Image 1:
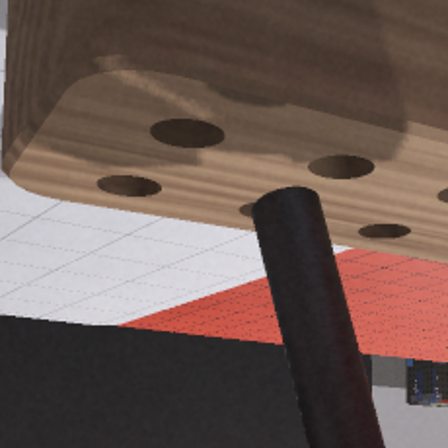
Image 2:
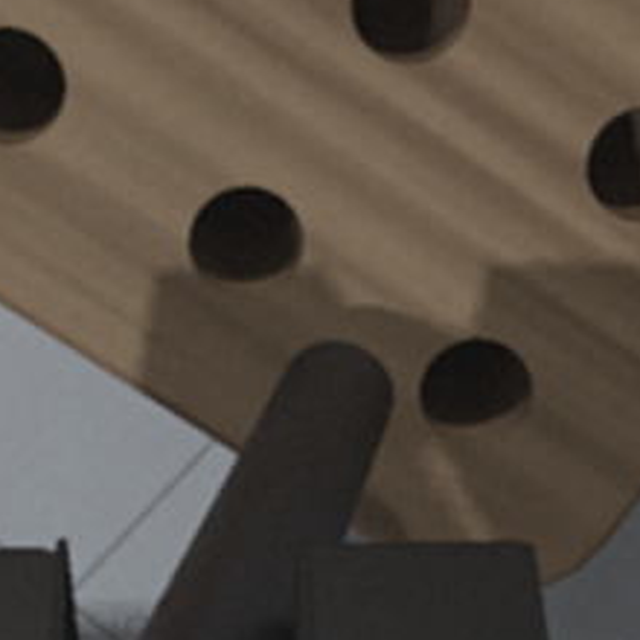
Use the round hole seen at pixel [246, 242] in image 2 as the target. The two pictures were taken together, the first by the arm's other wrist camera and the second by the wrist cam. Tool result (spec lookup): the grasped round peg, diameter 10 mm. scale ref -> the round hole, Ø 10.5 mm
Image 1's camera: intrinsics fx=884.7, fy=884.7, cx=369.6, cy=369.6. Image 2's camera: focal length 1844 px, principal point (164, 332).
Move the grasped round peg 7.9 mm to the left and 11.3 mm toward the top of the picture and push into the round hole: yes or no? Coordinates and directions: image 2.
No. Tilt the grasped round peg's rear end 14 degrees to the right and 5 degrees toward the top of the picture, pivoting on its leading end. Then make that move, and slide it straight in.
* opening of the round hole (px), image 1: (341, 167)
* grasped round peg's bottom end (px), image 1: (284, 201)
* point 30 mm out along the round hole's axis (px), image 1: (343, 356)
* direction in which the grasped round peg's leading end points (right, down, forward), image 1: [-0.25, -0.94, 0.21]
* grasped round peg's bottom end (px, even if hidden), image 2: (338, 392)
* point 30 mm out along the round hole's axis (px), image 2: (256, 329)
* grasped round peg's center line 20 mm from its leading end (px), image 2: (294, 487)
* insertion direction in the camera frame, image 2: [0.02, -0.26, 0.96]
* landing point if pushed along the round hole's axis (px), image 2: (331, 363)
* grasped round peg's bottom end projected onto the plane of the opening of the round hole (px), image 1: (284, 140)
